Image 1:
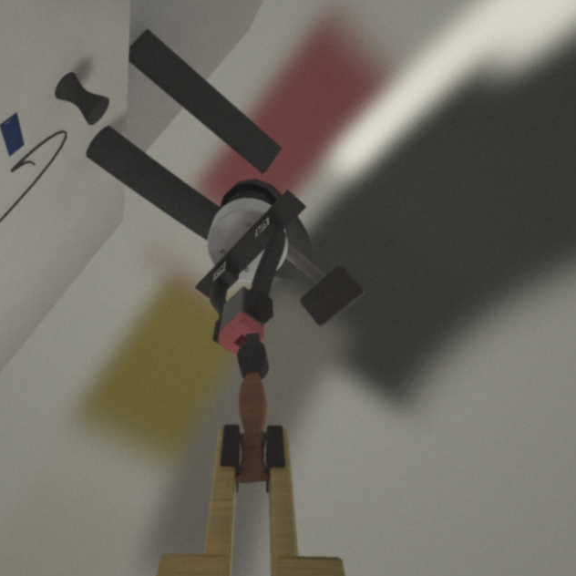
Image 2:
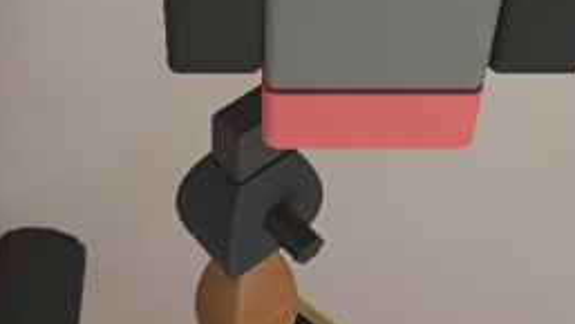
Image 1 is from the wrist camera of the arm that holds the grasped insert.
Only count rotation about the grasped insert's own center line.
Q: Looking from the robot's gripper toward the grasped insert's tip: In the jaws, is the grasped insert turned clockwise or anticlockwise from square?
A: anticlockwise

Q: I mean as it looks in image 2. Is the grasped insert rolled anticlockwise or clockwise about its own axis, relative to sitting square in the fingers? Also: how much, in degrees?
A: clockwise, 10.6 degrees

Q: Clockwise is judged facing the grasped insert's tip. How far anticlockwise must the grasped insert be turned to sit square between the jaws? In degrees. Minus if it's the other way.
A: 10.6
